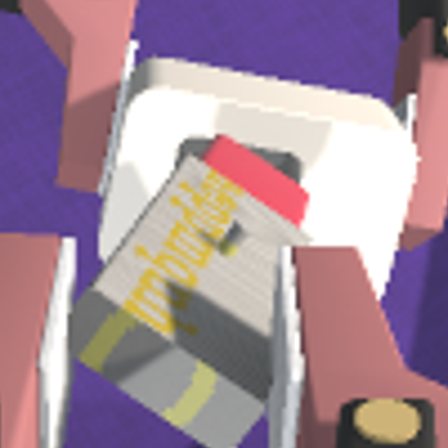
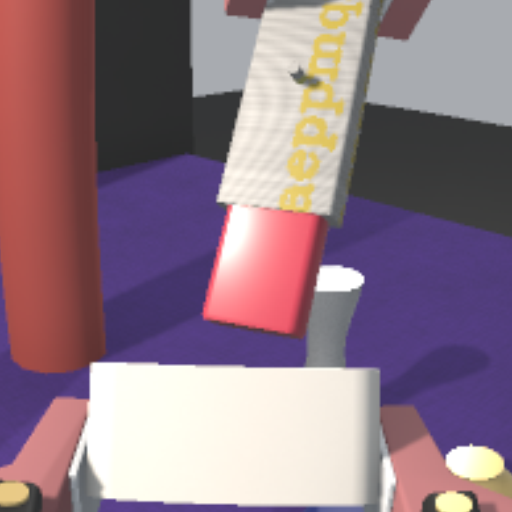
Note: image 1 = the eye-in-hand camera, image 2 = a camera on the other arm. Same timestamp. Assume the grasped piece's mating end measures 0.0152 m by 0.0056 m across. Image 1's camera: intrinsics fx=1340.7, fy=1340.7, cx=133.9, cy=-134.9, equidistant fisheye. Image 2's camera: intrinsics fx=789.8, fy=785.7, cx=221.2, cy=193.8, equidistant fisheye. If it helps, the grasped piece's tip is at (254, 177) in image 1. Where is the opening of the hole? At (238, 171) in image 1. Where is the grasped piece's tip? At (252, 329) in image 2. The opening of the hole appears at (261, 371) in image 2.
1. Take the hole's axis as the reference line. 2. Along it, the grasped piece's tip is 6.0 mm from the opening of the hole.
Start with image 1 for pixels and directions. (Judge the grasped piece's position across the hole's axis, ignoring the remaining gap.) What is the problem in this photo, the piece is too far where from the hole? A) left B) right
B
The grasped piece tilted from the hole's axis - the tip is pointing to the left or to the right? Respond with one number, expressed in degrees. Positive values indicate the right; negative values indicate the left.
11
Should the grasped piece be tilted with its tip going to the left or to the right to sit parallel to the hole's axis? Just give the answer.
Left
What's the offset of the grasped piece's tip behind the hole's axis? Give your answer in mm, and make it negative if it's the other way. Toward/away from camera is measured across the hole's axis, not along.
-1
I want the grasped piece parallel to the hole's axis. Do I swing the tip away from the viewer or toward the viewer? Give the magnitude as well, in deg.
Toward, 5 degrees
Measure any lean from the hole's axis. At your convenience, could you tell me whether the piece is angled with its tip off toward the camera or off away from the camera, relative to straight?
Away
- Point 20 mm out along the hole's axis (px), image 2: (264, 238)
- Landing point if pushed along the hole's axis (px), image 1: (251, 164)
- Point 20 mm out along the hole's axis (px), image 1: (248, 220)
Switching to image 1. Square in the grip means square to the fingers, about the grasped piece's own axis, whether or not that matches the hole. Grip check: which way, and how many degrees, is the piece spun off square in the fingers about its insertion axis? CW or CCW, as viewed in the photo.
CW 31°
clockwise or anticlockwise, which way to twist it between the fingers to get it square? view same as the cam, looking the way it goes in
anticlockwise
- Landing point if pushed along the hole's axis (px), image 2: (251, 370)
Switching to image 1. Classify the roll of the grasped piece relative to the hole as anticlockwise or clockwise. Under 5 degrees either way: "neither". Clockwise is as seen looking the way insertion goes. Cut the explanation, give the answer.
Clockwise
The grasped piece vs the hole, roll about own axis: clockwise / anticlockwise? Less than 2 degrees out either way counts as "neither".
Clockwise
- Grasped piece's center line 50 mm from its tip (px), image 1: (188, 312)
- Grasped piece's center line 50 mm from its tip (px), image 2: (319, 28)
